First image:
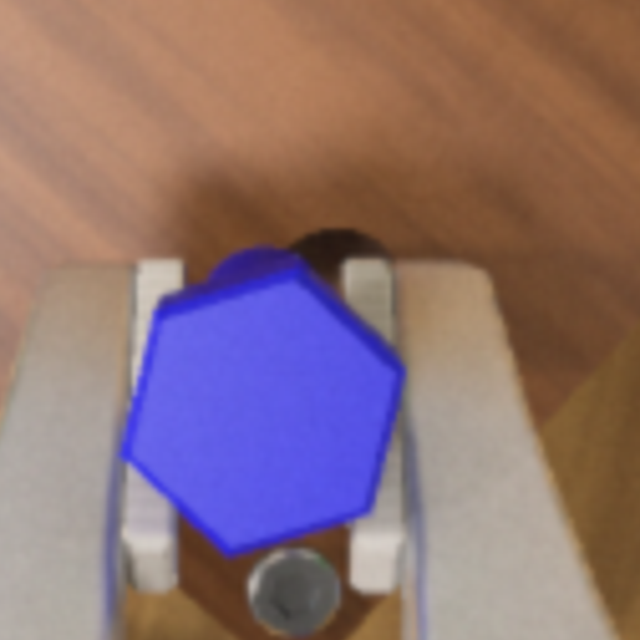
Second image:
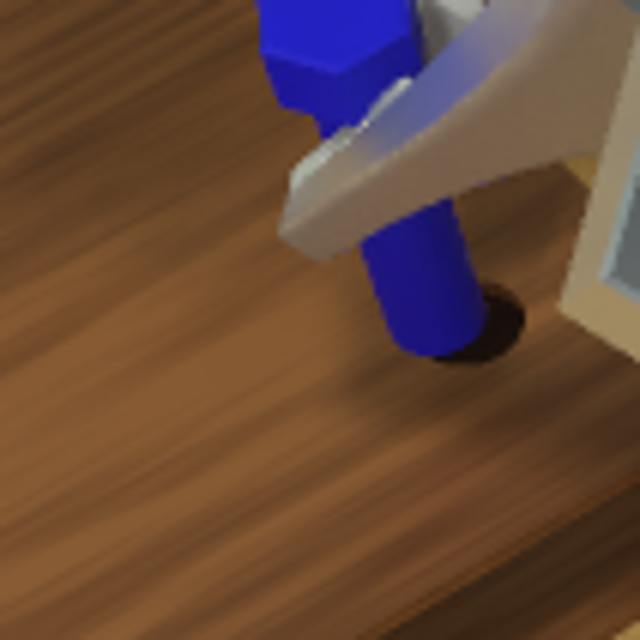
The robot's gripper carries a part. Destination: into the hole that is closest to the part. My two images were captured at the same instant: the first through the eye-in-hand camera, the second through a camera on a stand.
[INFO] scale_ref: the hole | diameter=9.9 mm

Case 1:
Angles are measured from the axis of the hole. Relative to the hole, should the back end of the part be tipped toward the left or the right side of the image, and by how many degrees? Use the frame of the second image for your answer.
Toward the right side, 3 degrees
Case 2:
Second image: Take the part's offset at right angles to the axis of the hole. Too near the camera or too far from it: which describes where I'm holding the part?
Too near the camera.
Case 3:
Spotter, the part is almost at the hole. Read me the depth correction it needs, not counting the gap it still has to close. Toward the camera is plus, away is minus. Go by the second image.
-4.8 mm
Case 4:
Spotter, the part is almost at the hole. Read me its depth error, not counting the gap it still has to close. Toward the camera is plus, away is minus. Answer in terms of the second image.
+4.8 mm
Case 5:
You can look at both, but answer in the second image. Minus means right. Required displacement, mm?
-2.4 mm
